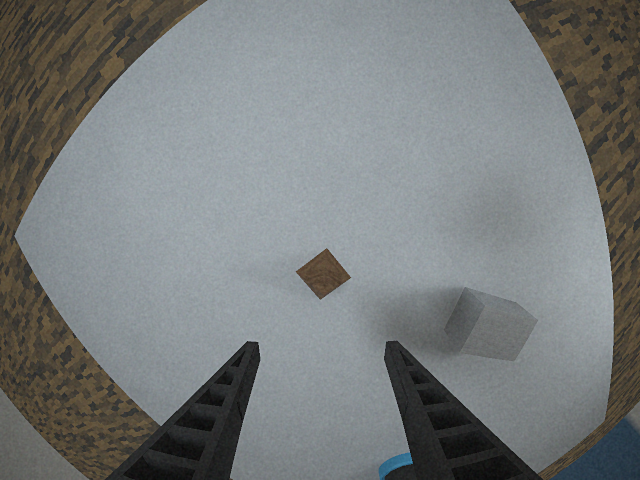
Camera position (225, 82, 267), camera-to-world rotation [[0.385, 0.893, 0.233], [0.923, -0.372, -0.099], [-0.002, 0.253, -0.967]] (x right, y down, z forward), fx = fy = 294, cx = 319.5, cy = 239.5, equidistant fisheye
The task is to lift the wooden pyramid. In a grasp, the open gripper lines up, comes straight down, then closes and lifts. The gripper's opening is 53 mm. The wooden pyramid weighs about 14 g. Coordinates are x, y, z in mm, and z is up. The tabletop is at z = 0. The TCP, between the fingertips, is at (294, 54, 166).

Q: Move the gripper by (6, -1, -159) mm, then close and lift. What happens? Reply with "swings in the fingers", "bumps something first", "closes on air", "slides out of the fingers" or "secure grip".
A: slides out of the fingers

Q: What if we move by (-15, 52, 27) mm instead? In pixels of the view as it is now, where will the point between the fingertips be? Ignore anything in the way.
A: (461, 308)

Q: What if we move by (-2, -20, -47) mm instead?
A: (287, 311)

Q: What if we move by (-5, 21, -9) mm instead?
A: (363, 316)

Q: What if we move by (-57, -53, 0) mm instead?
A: (152, 277)
